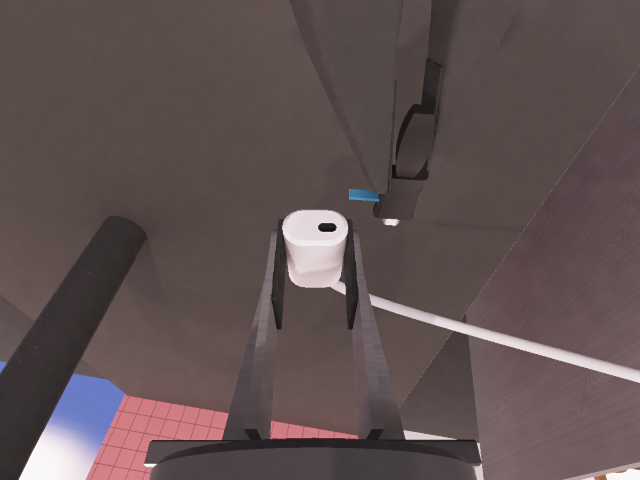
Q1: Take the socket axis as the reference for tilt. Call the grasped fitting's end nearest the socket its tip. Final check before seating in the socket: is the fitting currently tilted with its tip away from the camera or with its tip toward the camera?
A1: It is tilted with its tip 4° toward the camera.
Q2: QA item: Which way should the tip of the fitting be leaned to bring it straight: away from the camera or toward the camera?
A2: The tip should be leaned 4° away from the camera.
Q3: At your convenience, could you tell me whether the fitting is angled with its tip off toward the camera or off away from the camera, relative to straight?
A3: Toward
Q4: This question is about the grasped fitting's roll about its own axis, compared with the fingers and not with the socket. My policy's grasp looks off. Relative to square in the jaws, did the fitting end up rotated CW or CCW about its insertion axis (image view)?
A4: CW
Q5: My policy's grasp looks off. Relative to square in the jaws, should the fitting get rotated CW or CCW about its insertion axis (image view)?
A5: CCW
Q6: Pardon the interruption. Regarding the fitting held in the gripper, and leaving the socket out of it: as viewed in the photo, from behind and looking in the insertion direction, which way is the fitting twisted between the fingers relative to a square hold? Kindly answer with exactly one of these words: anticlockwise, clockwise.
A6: clockwise
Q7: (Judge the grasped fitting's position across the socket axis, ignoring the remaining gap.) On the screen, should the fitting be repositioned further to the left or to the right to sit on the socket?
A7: It should be repositioned further to the left.
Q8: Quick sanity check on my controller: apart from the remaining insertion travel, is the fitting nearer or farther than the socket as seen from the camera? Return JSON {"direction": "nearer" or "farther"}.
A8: {"direction": "farther"}
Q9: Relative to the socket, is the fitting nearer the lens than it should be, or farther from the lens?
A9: Farther
